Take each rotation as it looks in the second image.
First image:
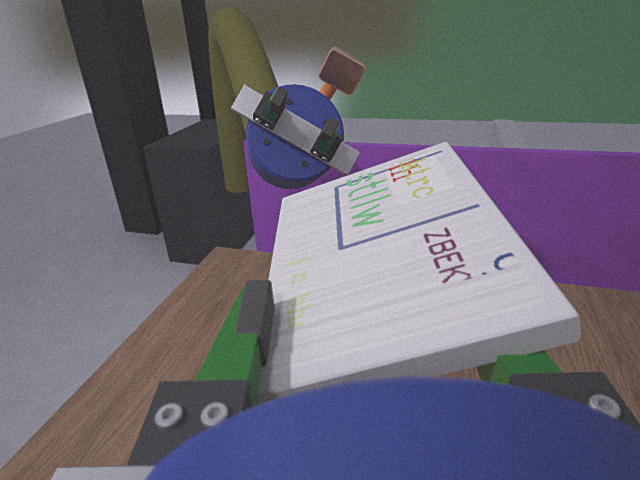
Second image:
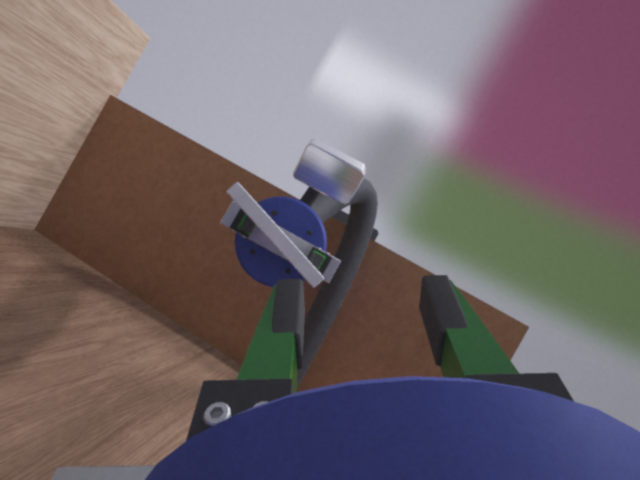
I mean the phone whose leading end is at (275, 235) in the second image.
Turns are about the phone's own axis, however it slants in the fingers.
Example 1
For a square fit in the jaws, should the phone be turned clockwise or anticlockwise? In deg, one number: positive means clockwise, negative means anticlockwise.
-19

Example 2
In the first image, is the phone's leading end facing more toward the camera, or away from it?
away
